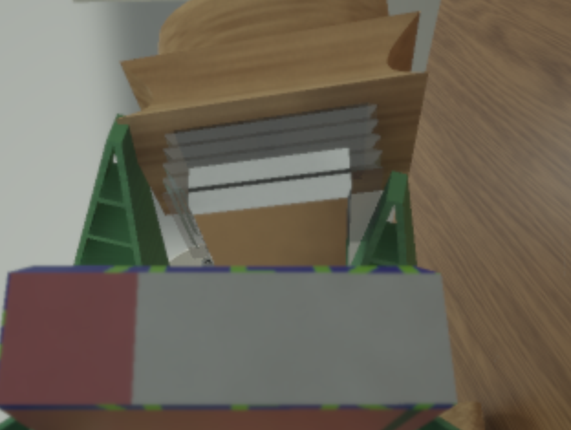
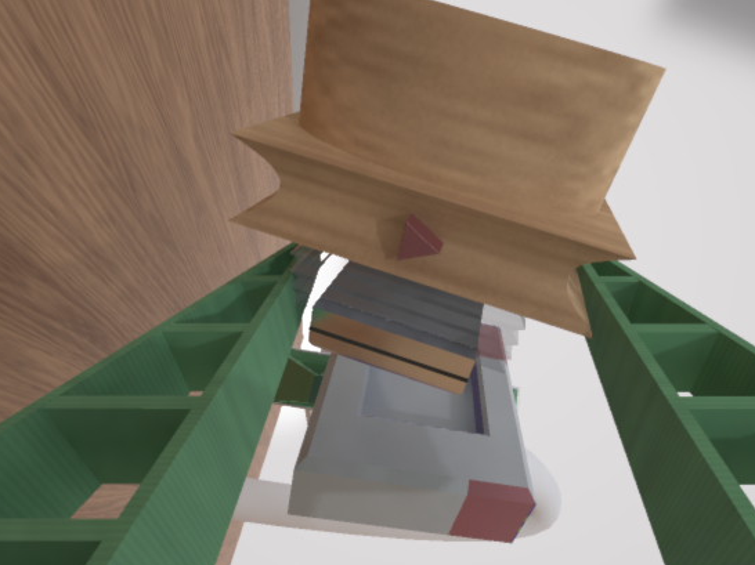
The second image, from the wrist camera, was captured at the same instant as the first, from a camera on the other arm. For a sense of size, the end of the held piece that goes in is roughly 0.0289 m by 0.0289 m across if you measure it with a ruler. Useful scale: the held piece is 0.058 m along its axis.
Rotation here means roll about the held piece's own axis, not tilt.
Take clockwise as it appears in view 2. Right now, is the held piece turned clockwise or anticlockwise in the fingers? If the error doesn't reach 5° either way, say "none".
Clockwise

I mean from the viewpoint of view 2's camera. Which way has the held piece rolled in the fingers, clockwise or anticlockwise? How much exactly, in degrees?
11° clockwise

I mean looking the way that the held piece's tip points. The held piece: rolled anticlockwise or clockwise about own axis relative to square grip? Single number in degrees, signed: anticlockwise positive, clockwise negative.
-11

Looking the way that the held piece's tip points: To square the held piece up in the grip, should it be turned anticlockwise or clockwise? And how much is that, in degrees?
11° anticlockwise
